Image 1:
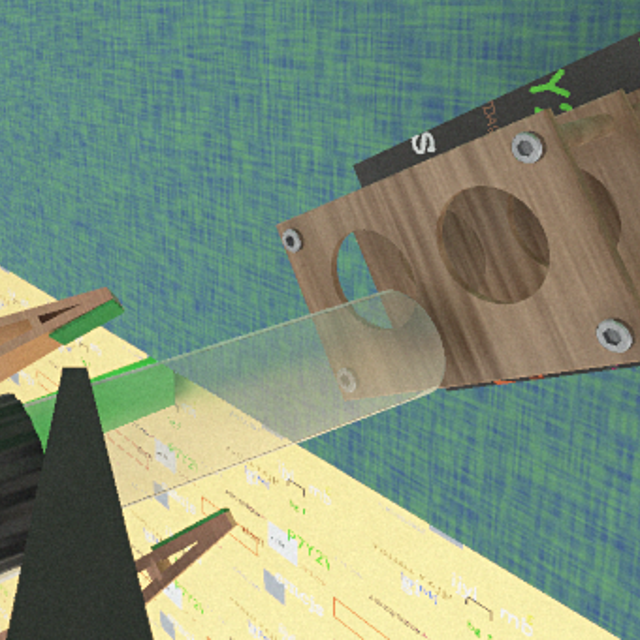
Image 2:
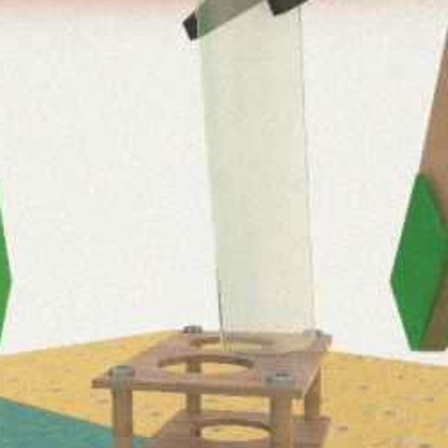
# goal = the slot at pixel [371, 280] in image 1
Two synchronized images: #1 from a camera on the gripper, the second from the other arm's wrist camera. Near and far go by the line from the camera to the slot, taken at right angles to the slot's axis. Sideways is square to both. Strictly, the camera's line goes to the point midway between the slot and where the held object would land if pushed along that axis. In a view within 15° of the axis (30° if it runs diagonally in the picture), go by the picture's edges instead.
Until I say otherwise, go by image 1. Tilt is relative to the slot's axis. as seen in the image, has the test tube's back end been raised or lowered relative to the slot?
it's been raised.
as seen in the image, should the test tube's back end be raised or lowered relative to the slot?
it should be lowered.
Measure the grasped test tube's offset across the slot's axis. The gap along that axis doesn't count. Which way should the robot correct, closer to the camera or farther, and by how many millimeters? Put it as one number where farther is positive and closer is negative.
+5.9 mm
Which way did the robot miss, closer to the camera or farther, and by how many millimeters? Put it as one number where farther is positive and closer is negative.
-5.9 mm
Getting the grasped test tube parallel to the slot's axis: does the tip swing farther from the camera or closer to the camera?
Farther
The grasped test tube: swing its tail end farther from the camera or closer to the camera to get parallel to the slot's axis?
Closer
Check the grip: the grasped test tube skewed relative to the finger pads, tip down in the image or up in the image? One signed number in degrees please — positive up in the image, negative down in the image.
5
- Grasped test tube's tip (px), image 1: x=407, y=340
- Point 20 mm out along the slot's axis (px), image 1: x=312, y=302
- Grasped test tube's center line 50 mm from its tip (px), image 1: x=217, y=406
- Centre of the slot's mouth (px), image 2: x=204, y=363
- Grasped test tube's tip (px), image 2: x=268, y=343
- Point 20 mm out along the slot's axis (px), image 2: x=204, y=284
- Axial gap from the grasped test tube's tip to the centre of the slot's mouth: 4.5 mm
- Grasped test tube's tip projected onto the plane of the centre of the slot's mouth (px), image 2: x=268, y=360
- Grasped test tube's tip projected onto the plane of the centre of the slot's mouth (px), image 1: x=420, y=335
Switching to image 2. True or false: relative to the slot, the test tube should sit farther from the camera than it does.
False
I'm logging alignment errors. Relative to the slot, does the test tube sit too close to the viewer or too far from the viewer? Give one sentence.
It sits too far from the viewer.
